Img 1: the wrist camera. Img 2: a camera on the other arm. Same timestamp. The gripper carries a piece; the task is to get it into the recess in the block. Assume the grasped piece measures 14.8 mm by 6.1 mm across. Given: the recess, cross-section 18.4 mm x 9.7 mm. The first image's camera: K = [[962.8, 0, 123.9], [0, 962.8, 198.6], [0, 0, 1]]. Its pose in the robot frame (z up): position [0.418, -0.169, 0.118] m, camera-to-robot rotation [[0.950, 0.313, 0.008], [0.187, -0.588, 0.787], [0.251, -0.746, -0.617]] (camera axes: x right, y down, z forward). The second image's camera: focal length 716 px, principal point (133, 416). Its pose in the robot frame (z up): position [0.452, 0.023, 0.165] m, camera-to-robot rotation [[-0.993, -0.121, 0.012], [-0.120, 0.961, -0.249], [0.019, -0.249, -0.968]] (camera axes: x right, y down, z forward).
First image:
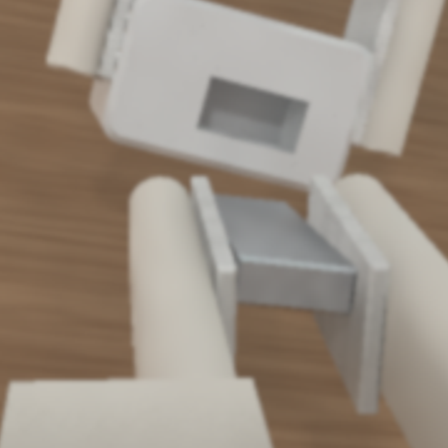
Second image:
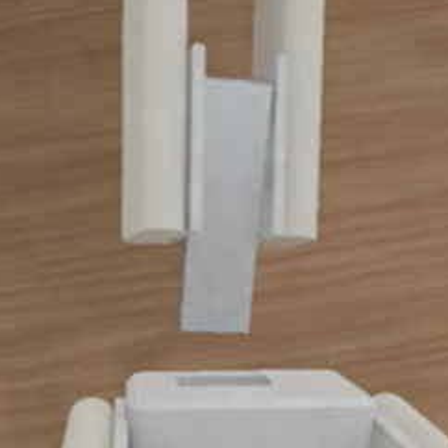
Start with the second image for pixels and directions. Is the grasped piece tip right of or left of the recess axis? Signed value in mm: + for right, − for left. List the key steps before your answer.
Tip at (210, 332), recess at (223, 380)
Gap along the axis ≈ 7.3 mm
Pushed straight in, it lands at (210, 364)
Its miss has a component of 13.5 px left
Scale that way ≈ 4.8 px/mm
Offset = 13.5 / 4.8 = 2.8 mm
Answer: -2.8

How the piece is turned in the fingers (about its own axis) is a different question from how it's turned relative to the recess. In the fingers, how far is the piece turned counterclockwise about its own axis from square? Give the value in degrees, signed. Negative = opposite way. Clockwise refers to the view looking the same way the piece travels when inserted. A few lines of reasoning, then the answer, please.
Across its tip, its midline runs from (180, 331) to (241, 333)
Square in the fingers, that would run from (181, 331) to (239, 332)
So it's rolled about 7° clockwise
Answer: -7

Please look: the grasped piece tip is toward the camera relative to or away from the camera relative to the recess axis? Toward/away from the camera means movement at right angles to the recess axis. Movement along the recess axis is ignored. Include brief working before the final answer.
The second image: tip at (210, 332), recess at (223, 380)
The first image: tip at (239, 214), recess at (253, 115)
Let g be the gap along the axis, d the offset away from the second image's camera, and s the offset to the right in the second image
s ≈ -2.8 mm
In the second image it looks 10.6 mm out along the axis: 0.98 g + 0.21 d = 10.6
In the first image it looks 16.4 mm across the axis (down is positive): 1.0 d + 0.02 s = 16.4
Solving: g = 7.3 mm, d = 16.5 mm
Answer: Away

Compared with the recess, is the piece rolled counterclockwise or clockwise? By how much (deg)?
Counterclockwise, 8°
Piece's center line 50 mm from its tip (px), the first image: (294, 286)
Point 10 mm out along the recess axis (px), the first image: (265, 121)
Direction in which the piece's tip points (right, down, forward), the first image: [-0.02, -0.16, 0.99]
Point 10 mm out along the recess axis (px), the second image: (224, 330)
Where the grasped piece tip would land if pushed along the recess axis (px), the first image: (230, 206)

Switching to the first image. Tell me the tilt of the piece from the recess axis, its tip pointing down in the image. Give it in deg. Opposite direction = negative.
1

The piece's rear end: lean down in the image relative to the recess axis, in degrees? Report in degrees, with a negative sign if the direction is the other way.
-1
